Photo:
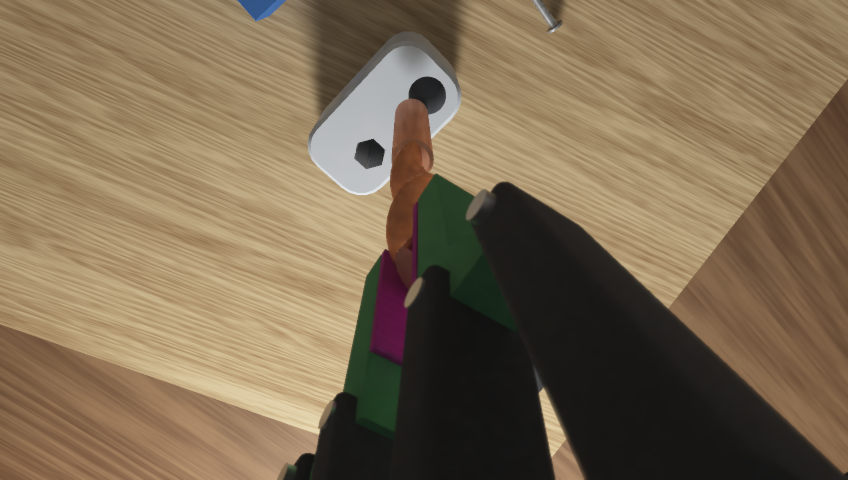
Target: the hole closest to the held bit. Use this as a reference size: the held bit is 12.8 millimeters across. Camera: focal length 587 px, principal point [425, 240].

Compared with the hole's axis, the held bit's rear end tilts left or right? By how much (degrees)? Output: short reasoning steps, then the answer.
Leading end at [411, 114]
50 mm back along its center line: [412, 154]
If it were straight, that would be at [410, 153]
The difference has a component of 1.9 px right
At about 3.24 px/mm, that's 1.9 / 3.24 = 0.6 mm
Its rear end leans asin(0.6 / 50) = 1° that way, so its leading end points left
Answer: 1° right
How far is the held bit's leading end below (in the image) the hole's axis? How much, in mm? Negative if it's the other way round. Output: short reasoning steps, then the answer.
Leading end at [411, 114], hole at [427, 95]
Gap along the axis ≈ 9.9 mm
Pushed straight in, it lands at [411, 108]
Its miss has a component of 12.8 px down in the image
Scale that way ≈ 2.51 px/mm
Offset = 12.8 / 2.51 = 5.1 mm
Answer: 5.1
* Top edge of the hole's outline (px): [427, 76]
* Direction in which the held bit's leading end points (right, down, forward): [-0.03, -0.44, 0.90]
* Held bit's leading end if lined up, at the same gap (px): [427, 101]
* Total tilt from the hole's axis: 1°
